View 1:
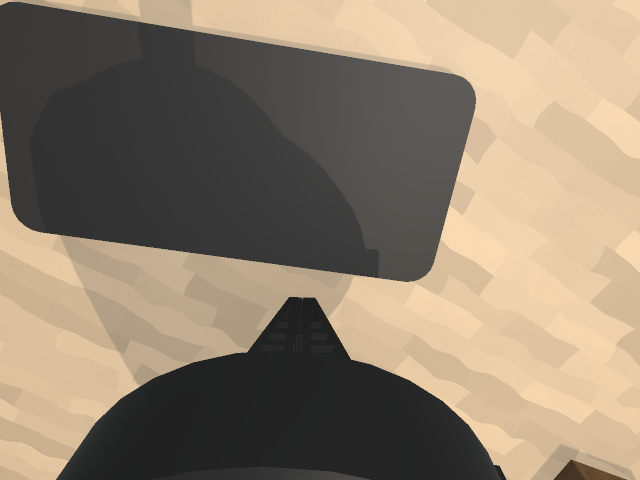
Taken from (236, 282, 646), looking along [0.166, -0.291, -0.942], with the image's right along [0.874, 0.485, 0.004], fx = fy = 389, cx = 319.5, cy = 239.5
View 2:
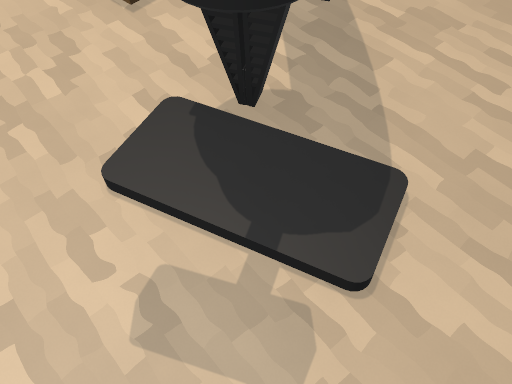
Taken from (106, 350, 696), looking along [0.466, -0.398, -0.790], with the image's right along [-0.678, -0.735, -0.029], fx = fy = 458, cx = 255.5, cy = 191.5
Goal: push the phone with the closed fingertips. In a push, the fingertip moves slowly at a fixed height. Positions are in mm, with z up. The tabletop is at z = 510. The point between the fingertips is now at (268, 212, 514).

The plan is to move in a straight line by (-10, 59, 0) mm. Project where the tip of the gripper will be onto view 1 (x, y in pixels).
(359, 165)

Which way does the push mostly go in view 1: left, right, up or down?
up

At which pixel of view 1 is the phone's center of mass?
(237, 156)

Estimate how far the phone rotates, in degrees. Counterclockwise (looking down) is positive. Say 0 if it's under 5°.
29

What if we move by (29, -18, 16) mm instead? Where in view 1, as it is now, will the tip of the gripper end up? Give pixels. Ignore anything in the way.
(346, 406)

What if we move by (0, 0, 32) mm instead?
(298, 367)

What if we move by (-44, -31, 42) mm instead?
(111, 404)

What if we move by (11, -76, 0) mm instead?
(244, 454)
